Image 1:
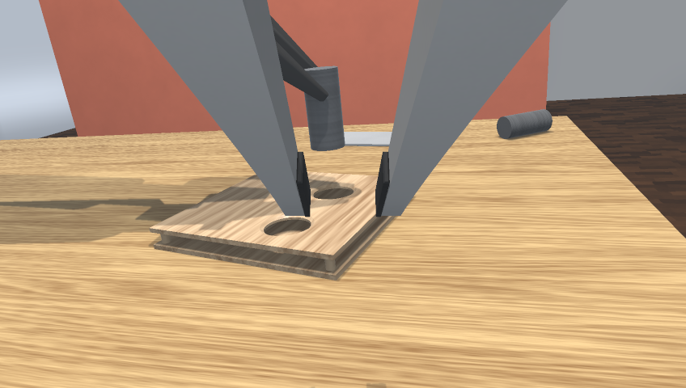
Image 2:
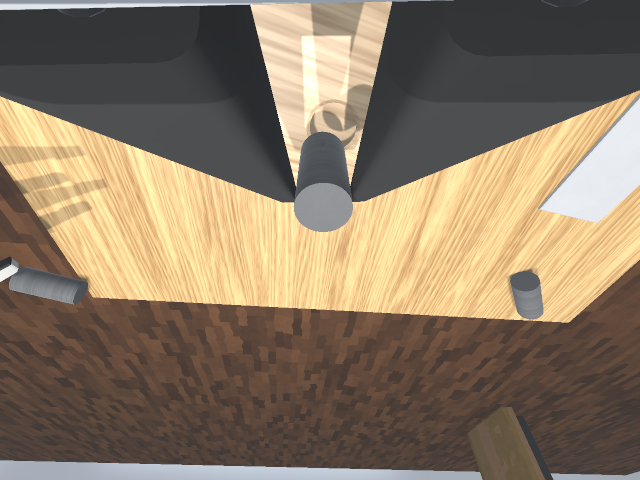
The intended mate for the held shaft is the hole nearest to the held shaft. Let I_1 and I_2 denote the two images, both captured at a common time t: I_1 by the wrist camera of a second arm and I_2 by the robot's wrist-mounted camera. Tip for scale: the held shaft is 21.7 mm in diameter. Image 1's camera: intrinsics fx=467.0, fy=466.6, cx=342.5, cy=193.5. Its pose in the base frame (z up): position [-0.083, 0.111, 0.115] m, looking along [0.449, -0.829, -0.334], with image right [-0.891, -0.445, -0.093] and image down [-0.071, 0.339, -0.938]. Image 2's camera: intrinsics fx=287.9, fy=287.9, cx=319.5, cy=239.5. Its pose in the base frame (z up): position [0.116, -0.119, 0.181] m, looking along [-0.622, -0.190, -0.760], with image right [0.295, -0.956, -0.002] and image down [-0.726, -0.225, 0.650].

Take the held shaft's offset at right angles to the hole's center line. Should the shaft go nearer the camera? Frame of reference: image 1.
No

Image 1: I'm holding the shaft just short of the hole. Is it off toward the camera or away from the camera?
It's off toward the camera.

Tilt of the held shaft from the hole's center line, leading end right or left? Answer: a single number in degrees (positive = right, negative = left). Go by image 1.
0.0

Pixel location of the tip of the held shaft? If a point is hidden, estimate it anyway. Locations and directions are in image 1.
(328, 146)

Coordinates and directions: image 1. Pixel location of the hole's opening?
(333, 191)

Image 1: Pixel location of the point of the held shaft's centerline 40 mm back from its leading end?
(321, 81)

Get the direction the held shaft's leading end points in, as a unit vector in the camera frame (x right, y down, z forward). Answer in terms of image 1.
[0.09, 0.94, 0.33]

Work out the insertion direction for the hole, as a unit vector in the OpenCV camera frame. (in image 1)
[0.09, 0.94, 0.33]

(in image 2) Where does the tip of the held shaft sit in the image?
(322, 153)

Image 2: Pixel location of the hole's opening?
(333, 128)

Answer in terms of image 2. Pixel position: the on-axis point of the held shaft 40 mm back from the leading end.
(323, 197)

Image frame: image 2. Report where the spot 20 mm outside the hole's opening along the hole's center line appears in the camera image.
(334, 142)

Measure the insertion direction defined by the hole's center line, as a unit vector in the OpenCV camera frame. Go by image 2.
[0.00, -0.65, 0.76]

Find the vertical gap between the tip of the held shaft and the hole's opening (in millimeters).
31.9 mm

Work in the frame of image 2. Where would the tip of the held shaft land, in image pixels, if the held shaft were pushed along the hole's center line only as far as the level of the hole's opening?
(322, 130)

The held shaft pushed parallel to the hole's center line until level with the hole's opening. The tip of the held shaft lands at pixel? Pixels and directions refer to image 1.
(333, 194)

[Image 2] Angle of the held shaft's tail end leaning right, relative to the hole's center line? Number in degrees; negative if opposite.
0.0
